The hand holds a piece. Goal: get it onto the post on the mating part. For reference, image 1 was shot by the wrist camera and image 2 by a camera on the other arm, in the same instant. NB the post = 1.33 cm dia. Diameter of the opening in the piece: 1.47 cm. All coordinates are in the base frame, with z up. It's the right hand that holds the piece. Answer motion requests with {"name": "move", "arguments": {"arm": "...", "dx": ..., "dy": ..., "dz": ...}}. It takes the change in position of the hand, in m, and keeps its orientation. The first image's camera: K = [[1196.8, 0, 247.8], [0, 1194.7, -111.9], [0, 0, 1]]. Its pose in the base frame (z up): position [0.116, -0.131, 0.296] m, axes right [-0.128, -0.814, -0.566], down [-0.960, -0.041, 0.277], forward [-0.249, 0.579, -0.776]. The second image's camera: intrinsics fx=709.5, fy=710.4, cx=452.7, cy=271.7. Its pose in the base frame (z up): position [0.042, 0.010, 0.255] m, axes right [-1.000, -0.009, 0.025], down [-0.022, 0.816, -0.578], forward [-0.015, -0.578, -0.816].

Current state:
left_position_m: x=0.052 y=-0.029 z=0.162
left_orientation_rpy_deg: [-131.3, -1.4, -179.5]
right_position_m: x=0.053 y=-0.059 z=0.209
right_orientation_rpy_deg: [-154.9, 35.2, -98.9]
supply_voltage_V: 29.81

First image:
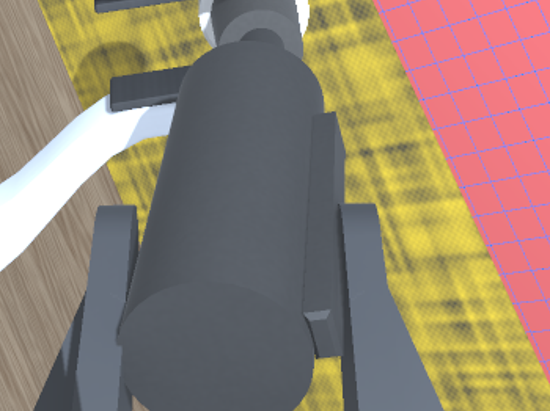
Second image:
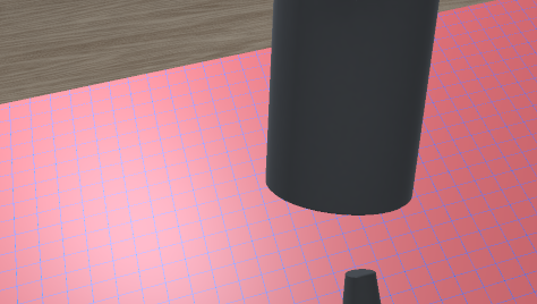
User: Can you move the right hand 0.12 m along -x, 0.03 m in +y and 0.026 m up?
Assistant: {"name": "move", "arguments": {"arm": "right", "dx": -0.120, "dy": 0.030, "dz": 0.026}}
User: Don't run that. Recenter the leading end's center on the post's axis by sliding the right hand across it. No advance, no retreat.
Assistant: {"name": "move", "arguments": {"arm": "right", "dx": -0.002, "dy": -0.002, "dz": -0.001}}
